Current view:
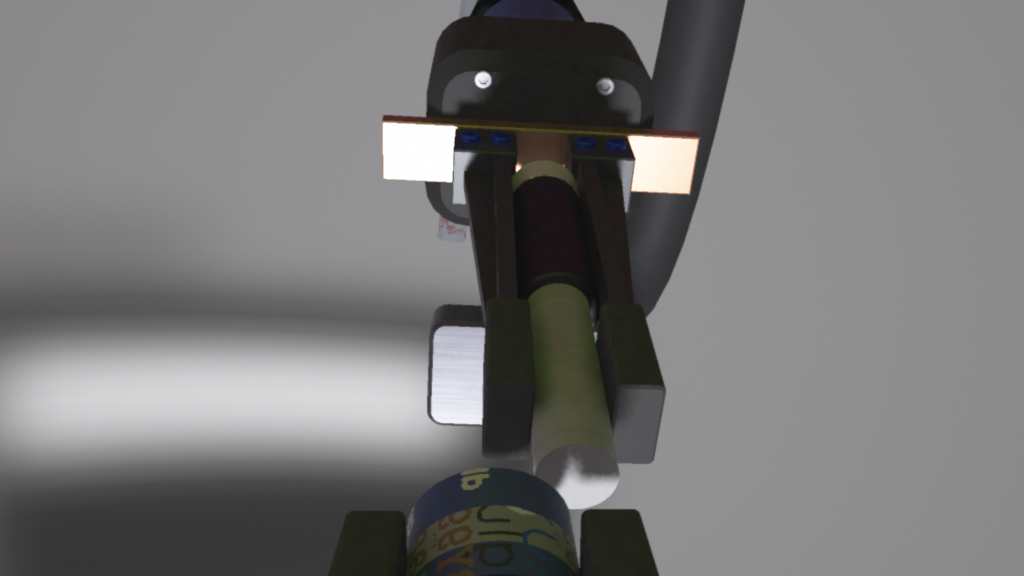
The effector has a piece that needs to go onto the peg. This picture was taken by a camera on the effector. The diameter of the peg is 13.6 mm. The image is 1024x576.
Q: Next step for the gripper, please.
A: Swing the piece's tail end 2° to the left, pivoting on its leading end. Move the piece 1.4 cm to the right and 0.1 cm further from the camera. Then slide it straight on.
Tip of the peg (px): [576, 477]
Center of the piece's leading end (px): [489, 528]
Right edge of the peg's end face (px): [619, 474]
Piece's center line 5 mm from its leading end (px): [491, 553]
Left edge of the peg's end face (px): [534, 479]
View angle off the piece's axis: 46°
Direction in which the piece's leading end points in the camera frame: [-0.06, -0.52, 0.85]
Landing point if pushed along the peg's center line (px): [490, 475]
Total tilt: 3°
